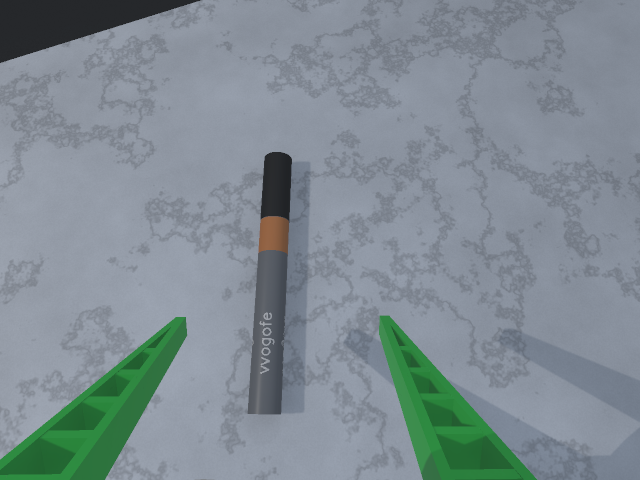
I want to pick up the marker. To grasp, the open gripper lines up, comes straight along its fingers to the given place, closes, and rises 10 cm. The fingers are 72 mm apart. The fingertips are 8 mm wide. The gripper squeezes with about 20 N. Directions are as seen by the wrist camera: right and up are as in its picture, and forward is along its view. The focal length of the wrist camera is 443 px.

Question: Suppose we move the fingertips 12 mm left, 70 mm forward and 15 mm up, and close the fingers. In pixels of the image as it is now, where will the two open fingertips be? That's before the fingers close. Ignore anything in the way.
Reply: (203, 272) and (339, 271)

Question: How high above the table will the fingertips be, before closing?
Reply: 10 mm

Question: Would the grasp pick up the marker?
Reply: Yes

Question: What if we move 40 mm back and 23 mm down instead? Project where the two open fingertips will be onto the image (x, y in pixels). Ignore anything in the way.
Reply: (143, 433) and (398, 430)

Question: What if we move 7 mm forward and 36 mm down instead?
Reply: (192, 414) and (376, 413)
